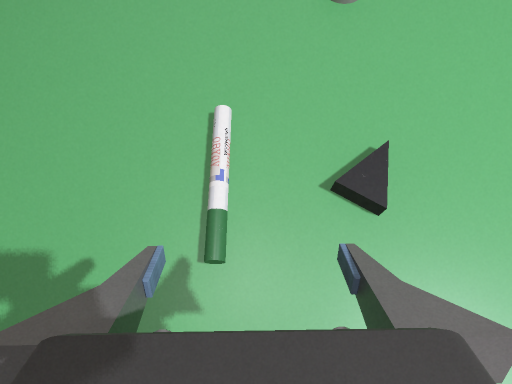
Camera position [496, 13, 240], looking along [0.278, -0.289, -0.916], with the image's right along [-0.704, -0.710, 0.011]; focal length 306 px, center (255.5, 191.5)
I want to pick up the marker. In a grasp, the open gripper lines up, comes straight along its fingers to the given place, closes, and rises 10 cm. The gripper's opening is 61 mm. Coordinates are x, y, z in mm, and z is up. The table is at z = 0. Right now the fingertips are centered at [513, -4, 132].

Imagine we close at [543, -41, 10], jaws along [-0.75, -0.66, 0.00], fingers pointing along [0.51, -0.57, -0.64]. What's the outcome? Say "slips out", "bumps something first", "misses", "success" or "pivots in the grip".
bumps something first
